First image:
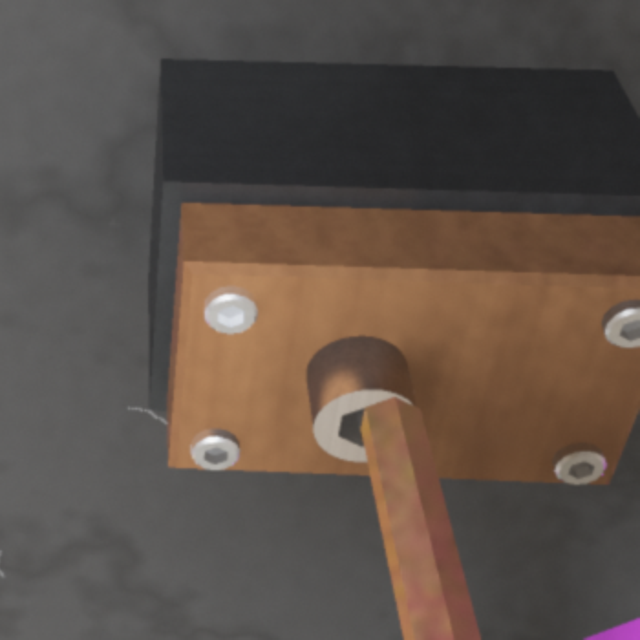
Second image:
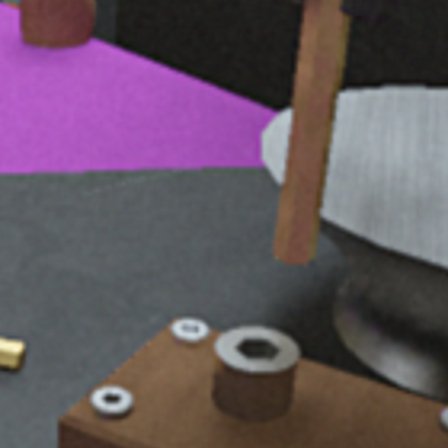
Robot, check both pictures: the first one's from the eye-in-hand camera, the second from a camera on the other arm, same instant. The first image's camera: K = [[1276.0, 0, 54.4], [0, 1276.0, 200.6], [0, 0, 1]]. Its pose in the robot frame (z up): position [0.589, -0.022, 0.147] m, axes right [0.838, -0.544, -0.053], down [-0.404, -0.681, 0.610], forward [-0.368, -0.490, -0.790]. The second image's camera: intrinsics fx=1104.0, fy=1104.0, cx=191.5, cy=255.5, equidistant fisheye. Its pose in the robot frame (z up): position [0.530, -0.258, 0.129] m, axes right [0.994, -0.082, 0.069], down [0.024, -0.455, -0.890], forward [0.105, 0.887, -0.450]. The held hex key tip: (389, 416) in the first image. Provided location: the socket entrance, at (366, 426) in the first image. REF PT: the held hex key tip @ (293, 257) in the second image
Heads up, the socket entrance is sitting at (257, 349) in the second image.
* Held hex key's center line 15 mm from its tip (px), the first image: (417, 534)
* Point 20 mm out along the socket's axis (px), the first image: (394, 578)
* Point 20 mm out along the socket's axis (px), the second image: (272, 219)
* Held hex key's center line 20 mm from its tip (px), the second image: (312, 126)
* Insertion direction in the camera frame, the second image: [-0.07, 0.89, 0.45]
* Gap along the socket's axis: 9.4 mm
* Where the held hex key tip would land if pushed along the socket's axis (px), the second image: (286, 313)
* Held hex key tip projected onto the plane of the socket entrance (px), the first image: (376, 350)

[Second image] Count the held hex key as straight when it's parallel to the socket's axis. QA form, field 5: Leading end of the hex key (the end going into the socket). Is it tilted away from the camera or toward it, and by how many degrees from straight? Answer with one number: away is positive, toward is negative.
-3°

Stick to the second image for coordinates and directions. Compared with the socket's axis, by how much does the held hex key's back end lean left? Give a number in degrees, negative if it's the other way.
-1

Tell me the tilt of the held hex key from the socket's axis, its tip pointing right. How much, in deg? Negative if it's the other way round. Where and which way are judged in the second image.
-1

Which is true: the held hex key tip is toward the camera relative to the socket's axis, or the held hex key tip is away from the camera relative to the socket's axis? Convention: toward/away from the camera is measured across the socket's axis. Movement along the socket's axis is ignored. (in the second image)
Away

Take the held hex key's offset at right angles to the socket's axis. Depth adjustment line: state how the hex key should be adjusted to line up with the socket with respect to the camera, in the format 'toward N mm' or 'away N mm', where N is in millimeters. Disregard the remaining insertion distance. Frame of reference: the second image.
toward 11.2 mm

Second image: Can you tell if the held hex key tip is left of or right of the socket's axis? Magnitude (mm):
3.5 mm right

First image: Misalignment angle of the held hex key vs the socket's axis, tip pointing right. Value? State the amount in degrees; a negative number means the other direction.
-1
